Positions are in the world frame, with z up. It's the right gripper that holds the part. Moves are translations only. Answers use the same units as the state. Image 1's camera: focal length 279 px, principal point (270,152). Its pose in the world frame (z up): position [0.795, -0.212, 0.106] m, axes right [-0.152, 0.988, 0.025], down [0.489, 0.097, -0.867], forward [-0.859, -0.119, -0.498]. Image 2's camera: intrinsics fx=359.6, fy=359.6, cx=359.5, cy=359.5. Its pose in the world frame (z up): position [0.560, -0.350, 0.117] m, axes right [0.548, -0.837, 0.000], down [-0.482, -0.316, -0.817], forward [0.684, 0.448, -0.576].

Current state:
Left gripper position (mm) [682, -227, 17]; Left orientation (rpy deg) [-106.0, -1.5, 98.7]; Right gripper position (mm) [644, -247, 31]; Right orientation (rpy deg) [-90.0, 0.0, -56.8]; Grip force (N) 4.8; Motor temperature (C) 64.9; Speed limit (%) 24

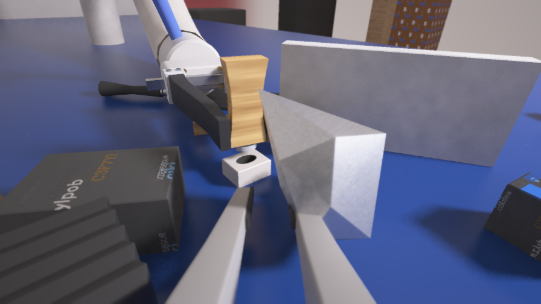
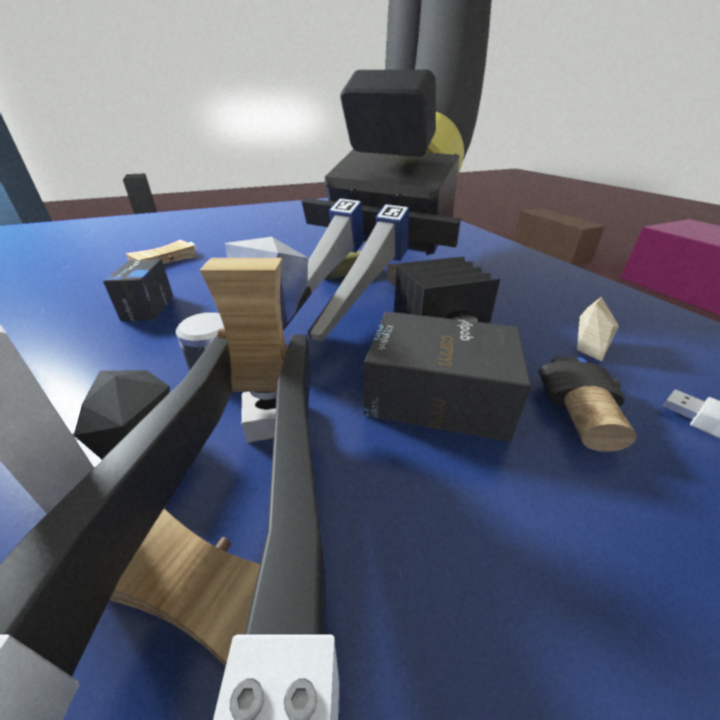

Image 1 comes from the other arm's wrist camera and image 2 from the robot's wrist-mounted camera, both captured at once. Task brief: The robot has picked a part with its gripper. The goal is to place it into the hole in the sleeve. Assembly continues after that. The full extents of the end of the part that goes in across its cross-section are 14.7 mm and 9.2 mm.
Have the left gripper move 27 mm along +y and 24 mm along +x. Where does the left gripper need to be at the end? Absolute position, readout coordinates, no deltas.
[706, -200, 17]
